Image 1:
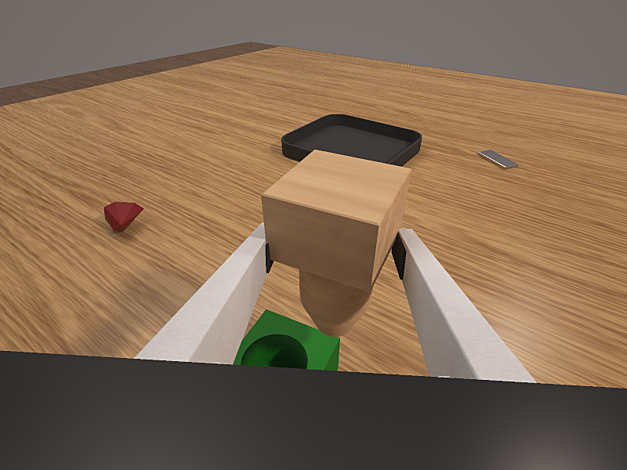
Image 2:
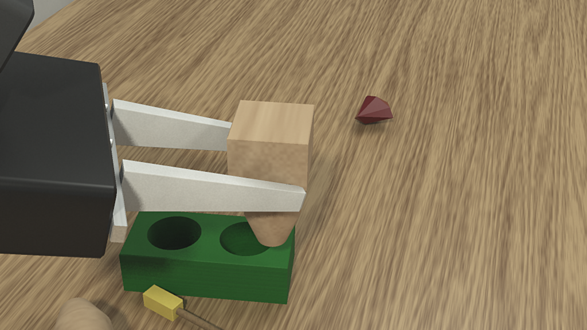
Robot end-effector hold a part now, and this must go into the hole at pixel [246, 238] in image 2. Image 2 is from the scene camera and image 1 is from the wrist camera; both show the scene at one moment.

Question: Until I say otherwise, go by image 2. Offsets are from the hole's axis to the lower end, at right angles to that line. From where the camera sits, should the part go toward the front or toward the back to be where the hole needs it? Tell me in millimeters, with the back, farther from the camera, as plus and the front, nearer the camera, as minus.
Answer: +25.7 mm

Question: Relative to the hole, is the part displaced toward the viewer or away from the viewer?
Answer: Toward the viewer

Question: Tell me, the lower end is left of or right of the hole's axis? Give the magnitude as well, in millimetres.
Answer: right, 14.7 mm

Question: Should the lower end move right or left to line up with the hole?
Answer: left
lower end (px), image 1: (334, 322)
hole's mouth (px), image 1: (274, 361)
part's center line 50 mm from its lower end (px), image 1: (338, 237)
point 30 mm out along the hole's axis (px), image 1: (269, 321)
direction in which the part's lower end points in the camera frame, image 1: [-0.01, 0.80, 0.60]
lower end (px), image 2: (272, 237)
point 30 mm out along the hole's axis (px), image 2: (245, 197)
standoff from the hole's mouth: 21.4 mm
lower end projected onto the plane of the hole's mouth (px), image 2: (272, 266)
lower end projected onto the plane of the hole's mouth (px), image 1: (332, 350)

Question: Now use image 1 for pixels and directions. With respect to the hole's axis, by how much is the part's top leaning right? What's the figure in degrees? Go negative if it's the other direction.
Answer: 0.0
